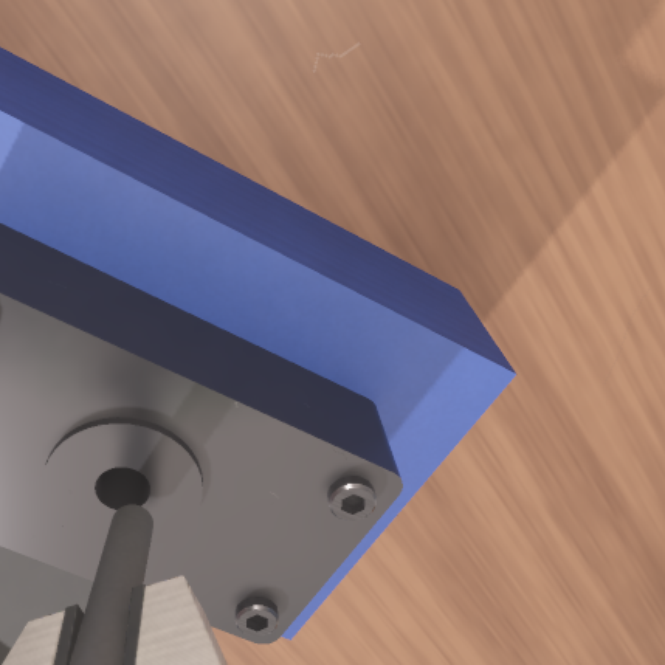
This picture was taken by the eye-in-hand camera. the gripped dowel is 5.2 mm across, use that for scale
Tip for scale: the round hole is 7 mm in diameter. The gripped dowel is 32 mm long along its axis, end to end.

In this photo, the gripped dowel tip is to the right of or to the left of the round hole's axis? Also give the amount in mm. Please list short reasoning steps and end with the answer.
Tip at [132, 524], round hole at [122, 489]
Gap along the axis ≈ 2.7 mm
Pushed straight in, it lands at [134, 508]
Its miss has a component of 14.2 px to the right
Scale that way ≈ 7.97 px/mm
Offset = 14.2 / 7.97 = 1.8 mm
Answer: Right, 1.8 mm
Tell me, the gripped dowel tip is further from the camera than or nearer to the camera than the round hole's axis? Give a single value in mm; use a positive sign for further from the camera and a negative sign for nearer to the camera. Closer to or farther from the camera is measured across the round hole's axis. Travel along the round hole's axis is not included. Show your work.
Tip at [132, 524], round hole at [122, 489]
Gap along the axis ≈ 2.7 mm
Pushed straight in, it lands at [134, 508]
Its miss has a component of 18.0 px further from the camera
Scale that way ≈ 6.17 px/mm
Offset = 18.0 / 6.17 = 2.9 mm
Answer: 2.9
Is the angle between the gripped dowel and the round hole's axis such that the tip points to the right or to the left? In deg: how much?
Right, 3 degrees
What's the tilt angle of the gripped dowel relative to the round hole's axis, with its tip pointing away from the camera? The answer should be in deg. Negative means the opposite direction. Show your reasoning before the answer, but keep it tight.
If it were straight, the gripped dowel would be seen about 43° from end-on
It's seen about 28° from end-on
Its rear end leans 43 - 28 = 15° nearer to the camera, so its tip points further from the camera
Answer: 15
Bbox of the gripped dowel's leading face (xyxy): [111, 504, 153, 543]
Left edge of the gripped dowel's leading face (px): [111, 521]
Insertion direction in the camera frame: [0.00, -0.45, 0.89]
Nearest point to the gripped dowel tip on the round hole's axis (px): [120, 504]
